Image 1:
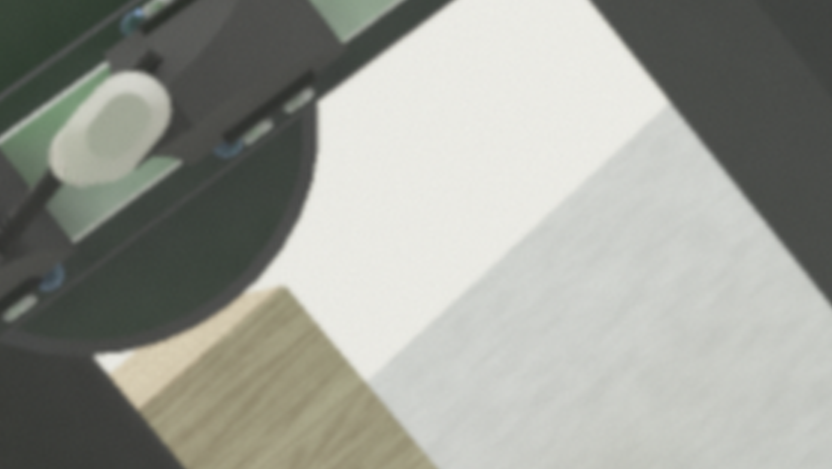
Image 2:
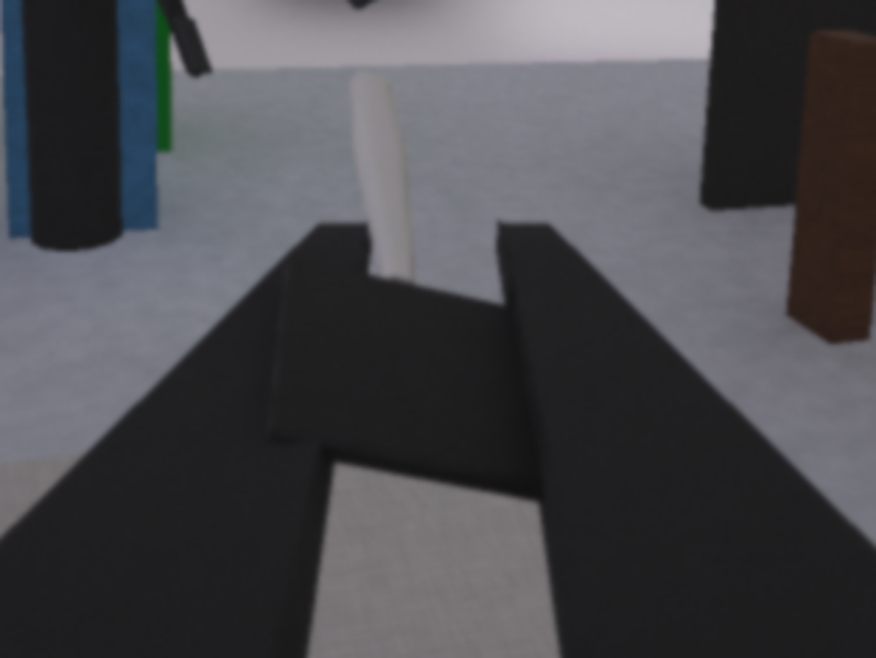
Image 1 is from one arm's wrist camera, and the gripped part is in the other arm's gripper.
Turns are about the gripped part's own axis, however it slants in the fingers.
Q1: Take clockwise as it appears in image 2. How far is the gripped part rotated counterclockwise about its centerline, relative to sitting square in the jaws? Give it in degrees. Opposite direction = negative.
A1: -15.8

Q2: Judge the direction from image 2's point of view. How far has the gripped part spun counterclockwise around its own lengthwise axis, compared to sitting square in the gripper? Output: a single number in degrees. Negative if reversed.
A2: -15.8

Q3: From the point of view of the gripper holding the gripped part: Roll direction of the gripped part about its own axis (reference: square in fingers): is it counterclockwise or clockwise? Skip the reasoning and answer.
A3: clockwise

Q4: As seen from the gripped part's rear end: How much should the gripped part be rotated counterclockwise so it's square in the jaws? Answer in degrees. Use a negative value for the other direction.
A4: 15.8
